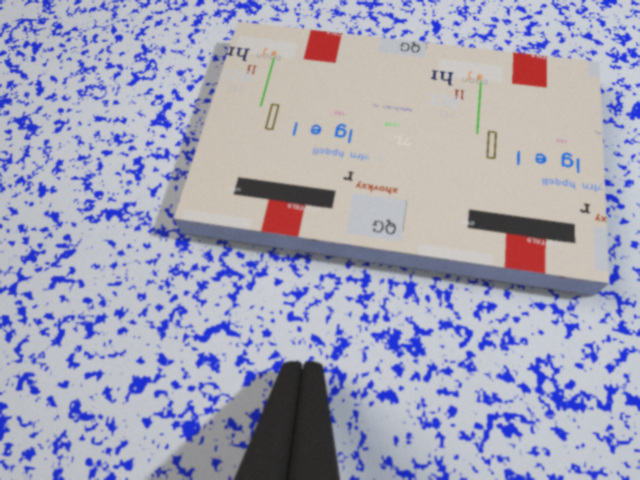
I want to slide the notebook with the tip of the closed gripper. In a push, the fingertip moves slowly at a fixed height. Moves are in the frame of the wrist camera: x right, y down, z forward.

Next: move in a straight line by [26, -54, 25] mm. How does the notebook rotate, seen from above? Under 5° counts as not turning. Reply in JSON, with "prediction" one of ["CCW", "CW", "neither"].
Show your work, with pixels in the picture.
The push goes from [302, 368] to [384, 185].
In the picture, it goes mostly up.
The center of mass is at [397, 145].
The push's line passes through the center of mass.
Pushing up, through the center of mass, slides it with almost no turn.
Answer: {"prediction": "neither"}
